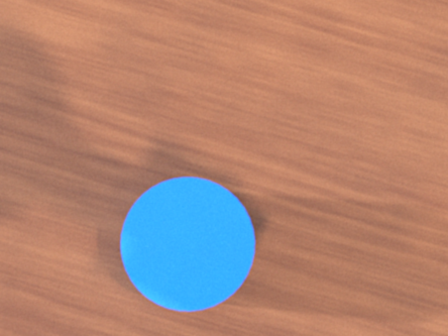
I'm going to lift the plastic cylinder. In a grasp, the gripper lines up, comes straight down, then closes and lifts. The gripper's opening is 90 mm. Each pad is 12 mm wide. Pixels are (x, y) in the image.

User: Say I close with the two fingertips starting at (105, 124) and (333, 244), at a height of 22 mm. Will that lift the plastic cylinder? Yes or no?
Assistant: No
